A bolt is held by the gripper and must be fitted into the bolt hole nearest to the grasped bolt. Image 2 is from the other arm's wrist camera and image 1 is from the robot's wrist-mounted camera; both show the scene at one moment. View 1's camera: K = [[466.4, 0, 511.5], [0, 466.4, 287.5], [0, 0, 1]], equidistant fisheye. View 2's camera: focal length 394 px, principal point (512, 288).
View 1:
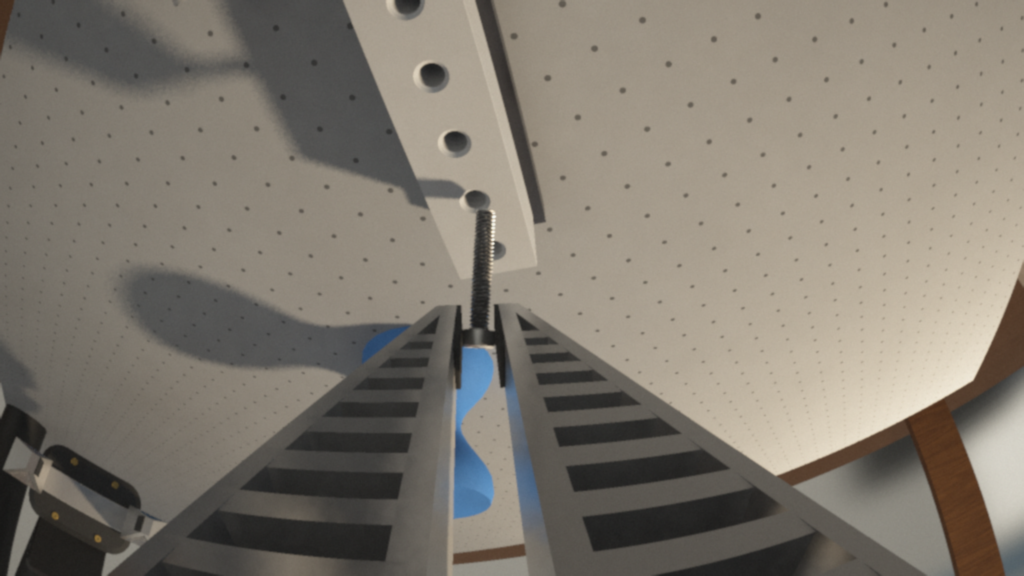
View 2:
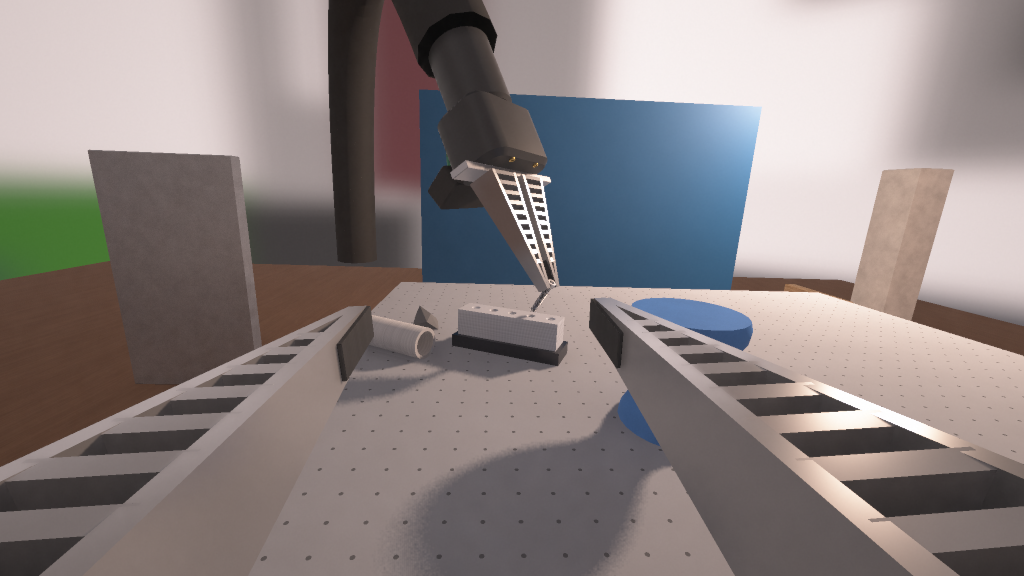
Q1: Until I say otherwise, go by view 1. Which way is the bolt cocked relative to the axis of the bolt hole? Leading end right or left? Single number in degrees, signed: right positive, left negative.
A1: 1
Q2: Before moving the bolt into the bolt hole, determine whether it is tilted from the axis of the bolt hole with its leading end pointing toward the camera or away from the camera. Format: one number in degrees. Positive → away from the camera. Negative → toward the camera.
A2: -33
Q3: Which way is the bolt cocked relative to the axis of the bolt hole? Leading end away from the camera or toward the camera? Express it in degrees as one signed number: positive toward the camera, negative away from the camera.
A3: 33
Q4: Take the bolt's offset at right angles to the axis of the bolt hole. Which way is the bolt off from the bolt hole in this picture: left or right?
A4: right
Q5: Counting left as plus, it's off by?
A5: -2.8 mm
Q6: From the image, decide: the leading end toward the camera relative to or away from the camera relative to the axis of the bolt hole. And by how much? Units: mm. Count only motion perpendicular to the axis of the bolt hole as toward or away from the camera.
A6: toward, 0.5 mm
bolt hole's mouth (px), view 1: (474, 201)
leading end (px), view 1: (485, 211)
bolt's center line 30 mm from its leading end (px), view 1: (478, 333)
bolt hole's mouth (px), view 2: (531, 315)
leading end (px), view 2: (532, 310)
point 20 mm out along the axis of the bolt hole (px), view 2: (532, 293)
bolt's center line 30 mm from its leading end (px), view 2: (549, 285)
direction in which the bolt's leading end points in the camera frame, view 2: [-0.44, 0.71, 0.54]
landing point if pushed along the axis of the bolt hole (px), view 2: (532, 315)
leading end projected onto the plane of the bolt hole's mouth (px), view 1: (486, 200)
